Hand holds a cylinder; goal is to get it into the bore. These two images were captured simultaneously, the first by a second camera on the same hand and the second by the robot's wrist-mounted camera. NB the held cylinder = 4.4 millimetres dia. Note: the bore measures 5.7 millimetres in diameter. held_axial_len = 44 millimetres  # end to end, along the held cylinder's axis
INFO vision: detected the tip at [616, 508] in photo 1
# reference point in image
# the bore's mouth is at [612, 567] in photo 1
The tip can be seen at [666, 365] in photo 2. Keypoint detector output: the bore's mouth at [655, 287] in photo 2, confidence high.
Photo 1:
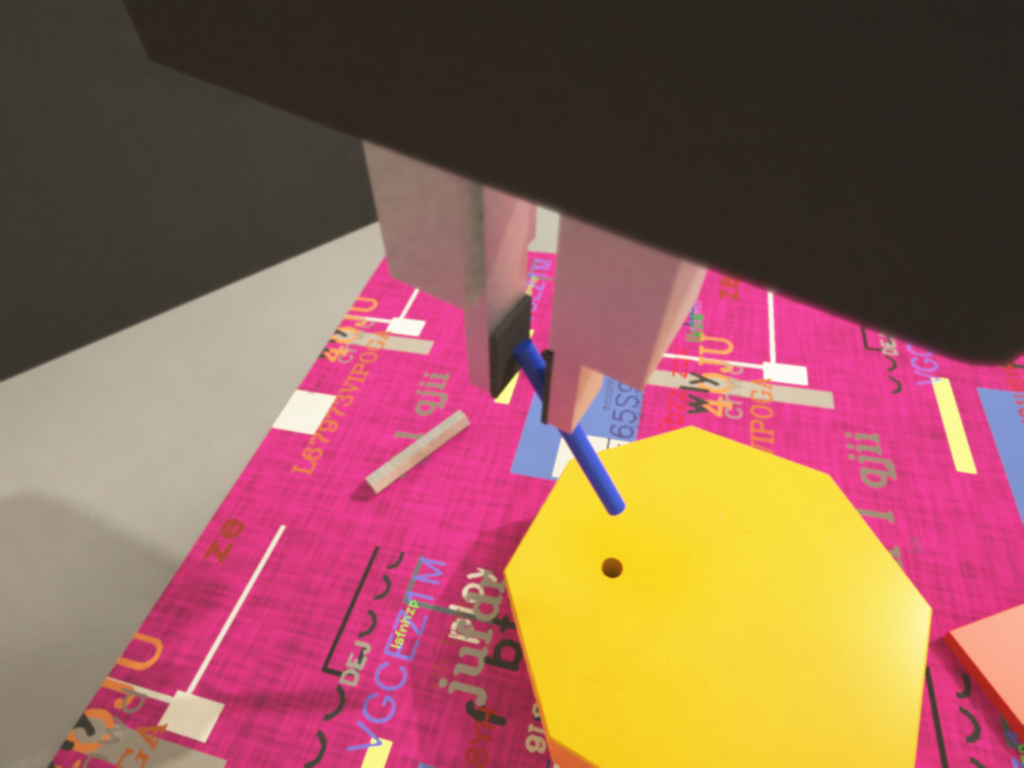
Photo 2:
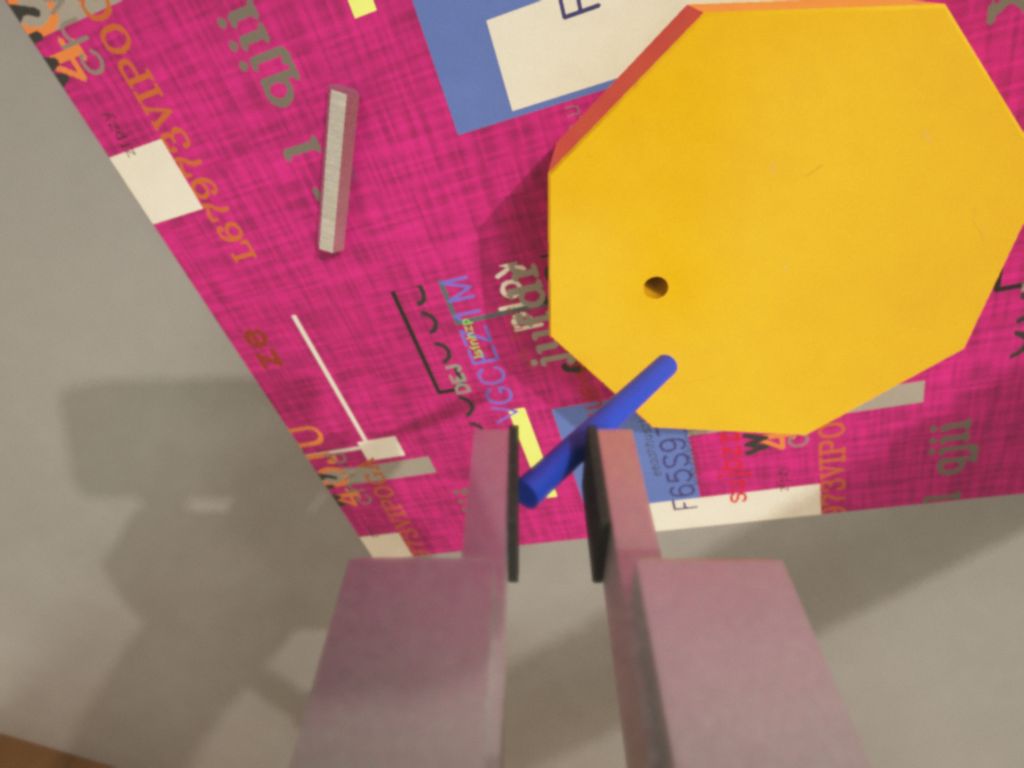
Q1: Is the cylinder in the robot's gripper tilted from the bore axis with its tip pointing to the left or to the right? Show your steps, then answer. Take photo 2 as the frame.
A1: Tip at [666, 365]
30 mm back along its center line: [579, 444]
If it were straight, that would be at [683, 479]
The difference has a component of 97.5 px to the left
At about 6.81 px/mm, that's 97.5 / 6.81 = 14.3 mm
Its back end leans asin(14.3 / 30) = 28° that way, so its tip points to the right
So: right

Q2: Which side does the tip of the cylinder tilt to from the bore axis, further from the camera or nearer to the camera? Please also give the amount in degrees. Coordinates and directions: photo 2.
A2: 12 degrees further
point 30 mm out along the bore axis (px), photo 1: [617, 508]
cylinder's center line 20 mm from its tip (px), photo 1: [576, 440]
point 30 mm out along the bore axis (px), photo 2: [666, 359]
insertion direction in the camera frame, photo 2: [0.12, -0.57, 0.81]
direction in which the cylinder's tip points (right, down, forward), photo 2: [0.61, -0.42, 0.67]
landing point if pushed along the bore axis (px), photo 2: [655, 290]
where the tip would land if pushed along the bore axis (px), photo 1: [610, 569]
